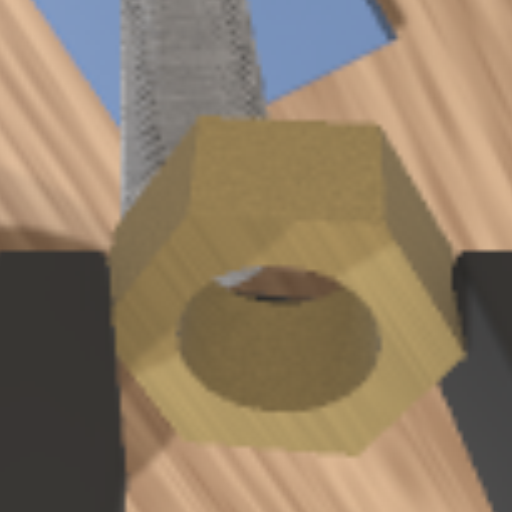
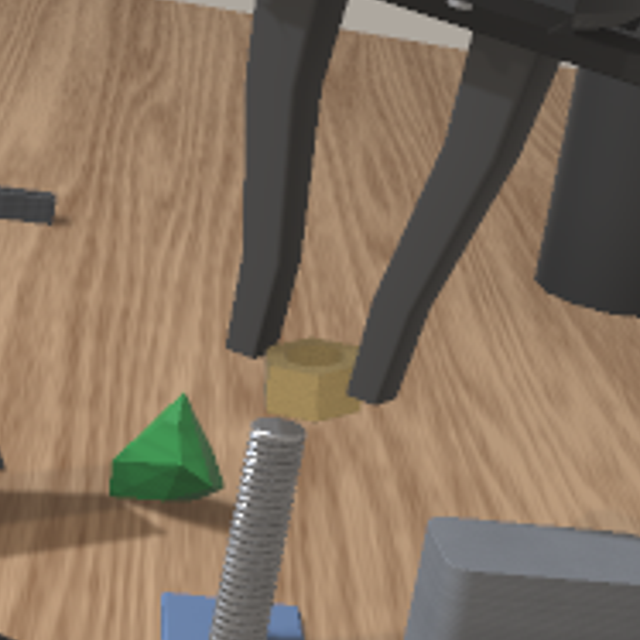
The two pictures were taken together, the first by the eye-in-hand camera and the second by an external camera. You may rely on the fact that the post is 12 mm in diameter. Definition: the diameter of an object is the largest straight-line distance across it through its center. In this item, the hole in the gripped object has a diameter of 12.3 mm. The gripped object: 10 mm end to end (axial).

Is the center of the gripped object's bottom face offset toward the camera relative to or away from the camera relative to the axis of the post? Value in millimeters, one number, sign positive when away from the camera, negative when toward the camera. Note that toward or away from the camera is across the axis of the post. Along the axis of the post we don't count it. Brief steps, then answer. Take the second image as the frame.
The second image: leading end at (312, 402), post at (279, 426)
The first image: leading end at (280, 235), post at (203, 228)
Let g be the gap along the axis, d the offset away from the second image's camera, and s the offset to the right in the second image
s ≈ 5.7 mm
In the second image it looks 5.8 mm out along the axis: 0.95 g + 0.32 d = 5.8
In the first image it looks 0.9 mm out along the axis: 0.55 g - 0.8 d - 0.25 s = 0.9
Solving: g = 5.8 mm, d = 1.0 mm
Answer: 1.0

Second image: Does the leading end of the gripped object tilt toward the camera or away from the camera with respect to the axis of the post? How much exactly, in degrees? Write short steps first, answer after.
If it were straight, the gripped object would be seen about 72° from end-on
It's seen about 69° from end-on
Its back end leans 72 - 69 = 3° toward the camera, so its leading end points away from the camera
Answer: 3 degrees away

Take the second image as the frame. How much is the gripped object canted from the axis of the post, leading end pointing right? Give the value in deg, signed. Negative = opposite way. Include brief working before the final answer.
Leading end at (312, 402)
10 mm back along its center line: (314, 356)
If it were straight, that would be at (321, 356)
The difference has a component of 6.9 px left
At about 4.89 px/mm, that's 6.9 / 4.89 = 1.4 mm
Its back end leans asin(1.4 / 10) = 8° that way, so its leading end points right
Answer: 8

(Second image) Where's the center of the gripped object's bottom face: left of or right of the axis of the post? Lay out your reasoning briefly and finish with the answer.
Leading end at (312, 402), post at (279, 426)
Gap along the axis ≈ 5.8 mm
Pushed straight on, it lands at (307, 429)
Its miss has a component of 27.7 px right
Scale that way ≈ 4.89 px/mm
Offset = 27.7 / 4.89 = 5.7 mm
Answer: Right
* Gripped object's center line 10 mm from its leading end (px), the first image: (277, 339)
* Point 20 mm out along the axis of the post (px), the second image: (297, 333)
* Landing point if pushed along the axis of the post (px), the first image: (273, 189)
